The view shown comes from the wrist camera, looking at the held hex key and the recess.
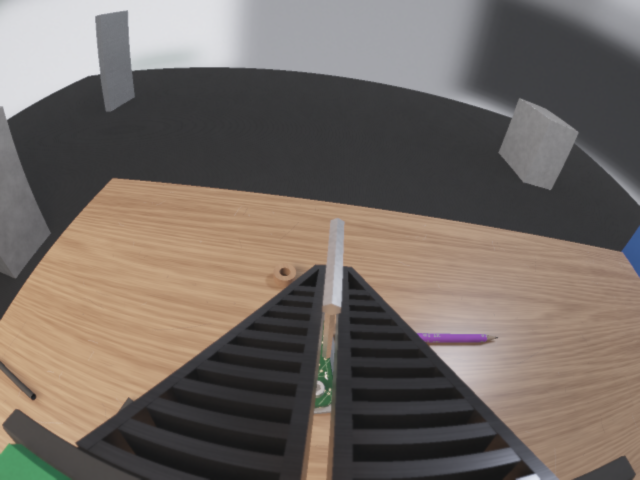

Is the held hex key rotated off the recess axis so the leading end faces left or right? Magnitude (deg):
0 degrees
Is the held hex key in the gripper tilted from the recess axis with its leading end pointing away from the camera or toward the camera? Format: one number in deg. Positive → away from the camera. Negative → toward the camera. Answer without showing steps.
-1
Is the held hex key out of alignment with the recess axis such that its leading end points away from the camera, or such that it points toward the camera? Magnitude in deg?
toward, 1 degree
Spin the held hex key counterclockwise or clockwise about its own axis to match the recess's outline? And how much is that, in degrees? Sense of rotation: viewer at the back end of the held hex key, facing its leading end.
Hard to tell from this view: probably between 8 degrees clockwise and 24 degrees counterclockwise. I'd look again from closer, or from another side.
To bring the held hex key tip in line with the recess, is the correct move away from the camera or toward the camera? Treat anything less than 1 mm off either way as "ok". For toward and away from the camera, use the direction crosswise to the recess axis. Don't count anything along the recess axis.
toward
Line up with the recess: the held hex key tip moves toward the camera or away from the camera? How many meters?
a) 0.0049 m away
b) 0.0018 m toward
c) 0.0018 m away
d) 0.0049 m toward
d
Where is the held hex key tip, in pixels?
[326, 354]
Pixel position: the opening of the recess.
[316, 387]
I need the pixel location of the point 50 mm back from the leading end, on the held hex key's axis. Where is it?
[331, 295]
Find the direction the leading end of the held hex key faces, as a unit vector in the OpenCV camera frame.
[-0.02, 0.76, 0.65]
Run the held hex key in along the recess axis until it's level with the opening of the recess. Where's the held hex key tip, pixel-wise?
[324, 380]
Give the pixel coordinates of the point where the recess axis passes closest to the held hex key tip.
[316, 363]
